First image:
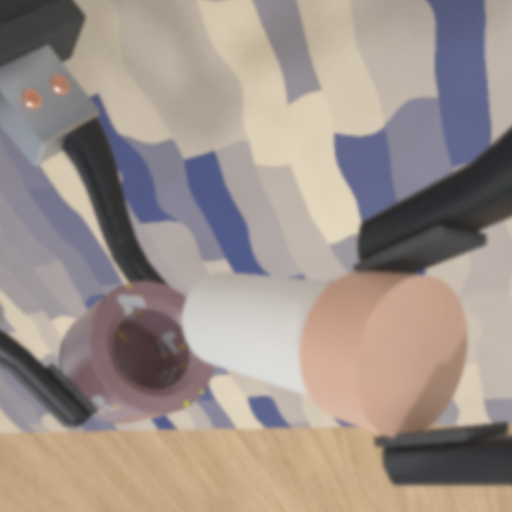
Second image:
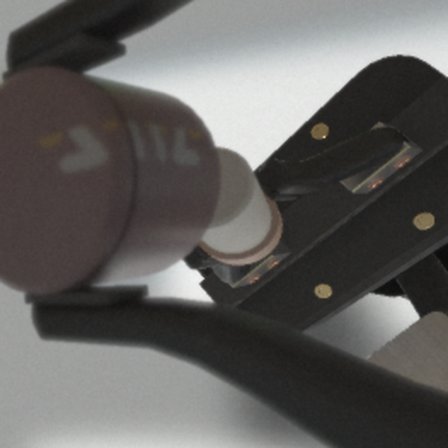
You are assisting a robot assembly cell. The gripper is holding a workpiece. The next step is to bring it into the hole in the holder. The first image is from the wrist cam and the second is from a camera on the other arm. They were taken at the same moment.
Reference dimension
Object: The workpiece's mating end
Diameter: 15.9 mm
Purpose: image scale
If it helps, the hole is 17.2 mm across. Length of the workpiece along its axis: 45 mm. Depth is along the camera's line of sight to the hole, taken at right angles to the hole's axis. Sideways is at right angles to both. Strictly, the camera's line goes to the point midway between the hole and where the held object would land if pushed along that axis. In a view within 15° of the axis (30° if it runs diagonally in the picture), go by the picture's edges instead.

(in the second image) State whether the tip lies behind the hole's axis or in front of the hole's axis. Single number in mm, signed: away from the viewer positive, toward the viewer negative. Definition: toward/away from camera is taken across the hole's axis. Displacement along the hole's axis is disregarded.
0.6
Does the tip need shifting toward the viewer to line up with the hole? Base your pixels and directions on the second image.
yes
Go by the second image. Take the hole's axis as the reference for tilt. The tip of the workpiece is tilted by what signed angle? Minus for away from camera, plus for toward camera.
+14°
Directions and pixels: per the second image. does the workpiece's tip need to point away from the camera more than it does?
yes
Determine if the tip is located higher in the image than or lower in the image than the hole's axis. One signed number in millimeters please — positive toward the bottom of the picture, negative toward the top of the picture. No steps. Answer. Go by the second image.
-0.2
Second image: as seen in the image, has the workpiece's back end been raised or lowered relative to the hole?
it's been lowered.
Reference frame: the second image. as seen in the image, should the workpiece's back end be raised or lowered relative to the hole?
it should be raised.
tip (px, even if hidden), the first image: (220, 319)
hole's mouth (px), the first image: (156, 347)
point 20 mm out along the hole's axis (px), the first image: (199, 326)
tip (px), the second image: (206, 186)
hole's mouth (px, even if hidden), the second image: (128, 186)
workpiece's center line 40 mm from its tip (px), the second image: (236, 224)
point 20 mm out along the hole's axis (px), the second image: (191, 187)
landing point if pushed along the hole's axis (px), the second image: (125, 184)
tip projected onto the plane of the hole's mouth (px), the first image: (159, 348)
